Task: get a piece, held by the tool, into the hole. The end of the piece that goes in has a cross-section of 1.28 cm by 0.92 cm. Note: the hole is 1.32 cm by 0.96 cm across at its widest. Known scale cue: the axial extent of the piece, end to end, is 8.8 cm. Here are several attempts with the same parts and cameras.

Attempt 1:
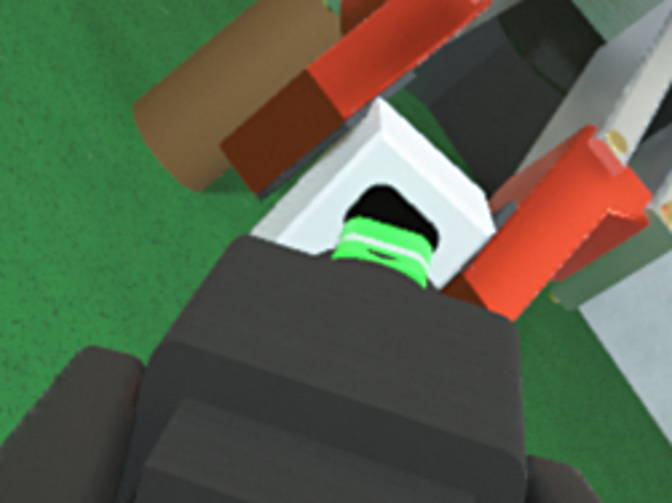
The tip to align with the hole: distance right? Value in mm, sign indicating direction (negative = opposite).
2
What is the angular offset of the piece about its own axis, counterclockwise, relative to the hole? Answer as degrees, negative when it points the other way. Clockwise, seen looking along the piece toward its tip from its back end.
29
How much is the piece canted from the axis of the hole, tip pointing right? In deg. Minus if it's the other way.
6
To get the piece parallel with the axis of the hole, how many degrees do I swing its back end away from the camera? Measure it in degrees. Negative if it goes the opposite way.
7
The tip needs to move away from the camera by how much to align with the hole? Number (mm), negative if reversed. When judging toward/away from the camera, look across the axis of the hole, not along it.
-1
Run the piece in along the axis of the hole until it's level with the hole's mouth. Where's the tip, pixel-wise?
x=381, y=240

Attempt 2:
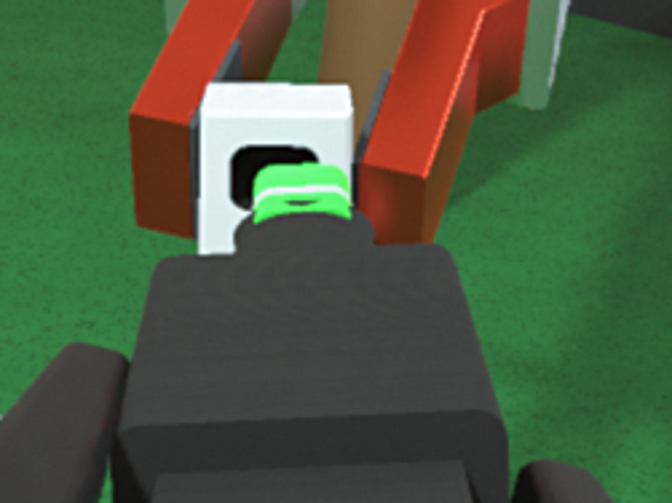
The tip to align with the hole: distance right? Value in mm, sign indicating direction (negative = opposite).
-4
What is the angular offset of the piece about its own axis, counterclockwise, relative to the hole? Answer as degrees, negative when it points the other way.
3
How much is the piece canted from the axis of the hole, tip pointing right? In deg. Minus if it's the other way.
-1
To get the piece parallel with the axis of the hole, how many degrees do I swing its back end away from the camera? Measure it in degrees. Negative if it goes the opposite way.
-4
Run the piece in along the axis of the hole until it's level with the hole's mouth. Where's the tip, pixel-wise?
x=302, y=178

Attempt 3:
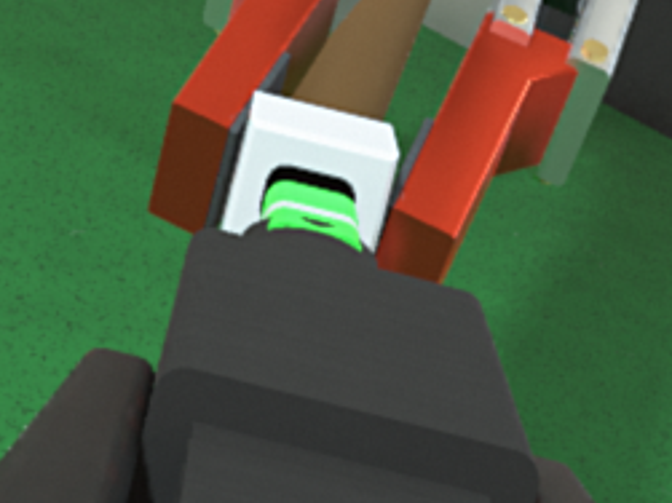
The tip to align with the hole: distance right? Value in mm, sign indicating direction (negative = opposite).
0
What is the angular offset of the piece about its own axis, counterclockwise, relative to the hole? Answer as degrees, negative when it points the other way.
0
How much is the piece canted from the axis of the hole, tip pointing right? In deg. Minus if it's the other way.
0
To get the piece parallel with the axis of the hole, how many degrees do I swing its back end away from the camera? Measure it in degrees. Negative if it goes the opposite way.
0
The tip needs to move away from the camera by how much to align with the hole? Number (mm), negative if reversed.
0
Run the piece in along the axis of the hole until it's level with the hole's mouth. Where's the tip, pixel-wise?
x=307, y=203

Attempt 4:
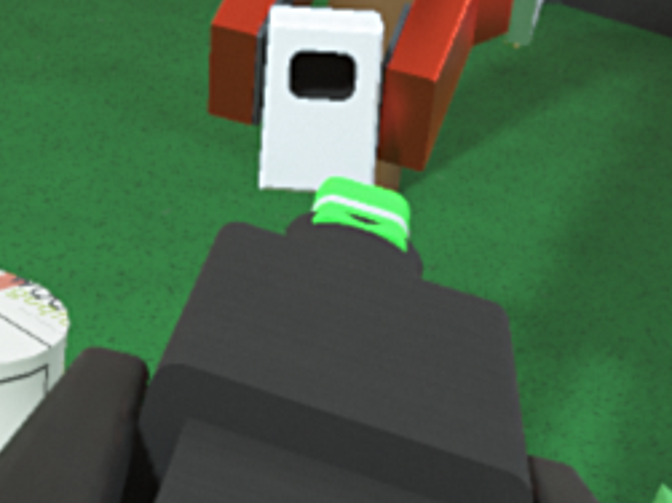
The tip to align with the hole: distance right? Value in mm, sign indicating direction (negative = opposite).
-4
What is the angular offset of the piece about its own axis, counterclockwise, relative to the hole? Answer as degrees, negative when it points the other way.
-12
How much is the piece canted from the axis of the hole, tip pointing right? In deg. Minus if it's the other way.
6
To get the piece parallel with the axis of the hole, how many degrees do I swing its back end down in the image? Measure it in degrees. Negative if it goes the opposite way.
-1
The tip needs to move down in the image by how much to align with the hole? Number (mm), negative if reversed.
-3
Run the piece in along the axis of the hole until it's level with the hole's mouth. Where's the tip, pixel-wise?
x=342, y=89

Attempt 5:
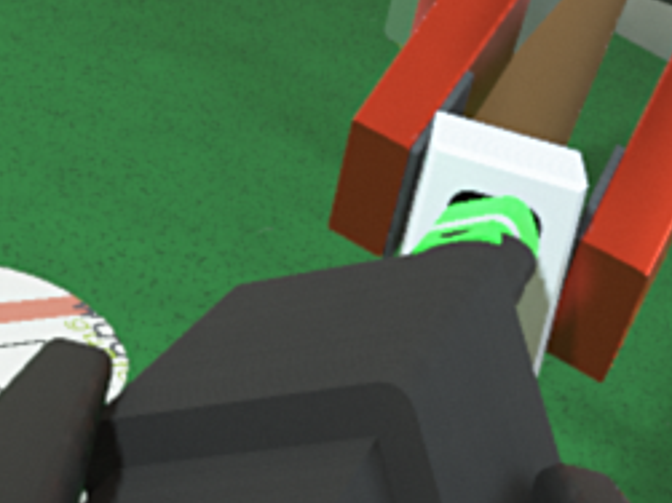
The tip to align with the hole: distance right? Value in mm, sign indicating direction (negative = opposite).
0
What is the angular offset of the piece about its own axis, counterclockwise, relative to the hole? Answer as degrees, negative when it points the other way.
31
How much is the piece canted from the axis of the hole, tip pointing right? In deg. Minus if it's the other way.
13
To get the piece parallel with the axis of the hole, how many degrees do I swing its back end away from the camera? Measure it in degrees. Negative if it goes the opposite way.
0
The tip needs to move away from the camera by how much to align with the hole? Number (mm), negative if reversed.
2
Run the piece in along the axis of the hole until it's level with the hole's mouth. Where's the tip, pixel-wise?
x=490, y=218
